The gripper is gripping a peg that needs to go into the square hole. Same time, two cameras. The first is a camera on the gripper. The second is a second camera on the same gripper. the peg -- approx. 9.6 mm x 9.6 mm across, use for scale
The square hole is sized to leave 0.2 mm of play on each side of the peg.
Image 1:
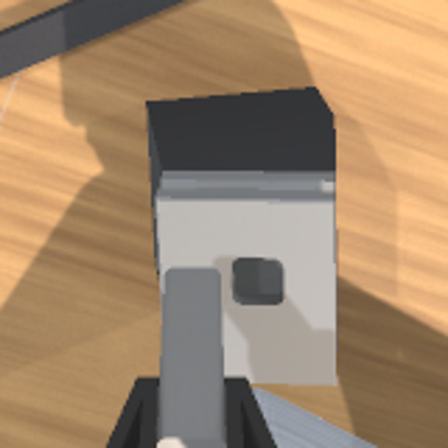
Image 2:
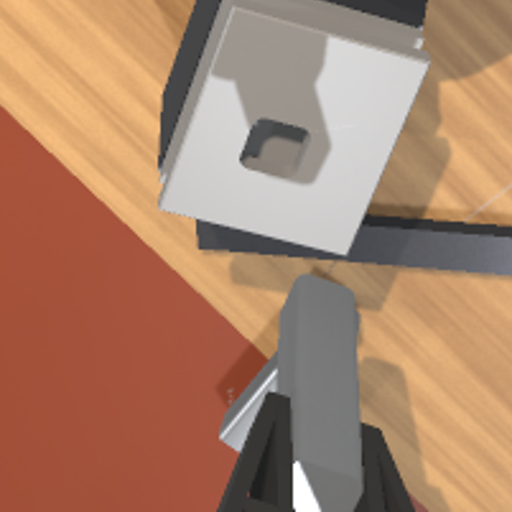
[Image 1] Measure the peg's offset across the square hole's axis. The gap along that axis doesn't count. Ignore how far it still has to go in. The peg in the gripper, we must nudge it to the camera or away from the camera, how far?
Away from the camera, 9.6 mm.
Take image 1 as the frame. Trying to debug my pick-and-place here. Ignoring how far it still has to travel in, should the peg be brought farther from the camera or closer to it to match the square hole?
Farther
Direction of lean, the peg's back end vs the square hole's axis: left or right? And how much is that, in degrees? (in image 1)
Right, 7°
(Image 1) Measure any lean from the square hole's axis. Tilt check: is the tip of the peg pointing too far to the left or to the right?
left
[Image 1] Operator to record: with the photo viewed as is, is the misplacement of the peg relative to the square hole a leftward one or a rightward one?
Leftward
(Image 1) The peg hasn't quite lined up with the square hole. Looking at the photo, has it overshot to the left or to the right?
It has overshot to the left.
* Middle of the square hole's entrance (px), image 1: [257, 281]
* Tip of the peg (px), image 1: [192, 292]
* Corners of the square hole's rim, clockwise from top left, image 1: [230, 257], [283, 258], [284, 305], [232, 304]
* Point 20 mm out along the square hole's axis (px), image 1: [251, 343]
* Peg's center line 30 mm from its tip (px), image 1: [191, 414]
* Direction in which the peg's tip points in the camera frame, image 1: [0.00, -0.31, 0.95]
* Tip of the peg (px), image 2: [317, 306]
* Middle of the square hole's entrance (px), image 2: [275, 148]
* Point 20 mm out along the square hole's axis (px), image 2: [281, 221]
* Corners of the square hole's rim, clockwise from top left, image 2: [255, 115], [314, 131], [293, 180], [236, 166]
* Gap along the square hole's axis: 22.6 mm
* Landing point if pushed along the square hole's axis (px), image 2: [306, 218]
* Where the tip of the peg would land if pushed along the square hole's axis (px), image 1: [205, 226]
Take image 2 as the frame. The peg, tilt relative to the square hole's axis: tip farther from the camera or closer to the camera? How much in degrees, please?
Farther, 5°
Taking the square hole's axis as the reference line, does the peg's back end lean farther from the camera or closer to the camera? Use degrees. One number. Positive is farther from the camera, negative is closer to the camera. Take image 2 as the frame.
-5
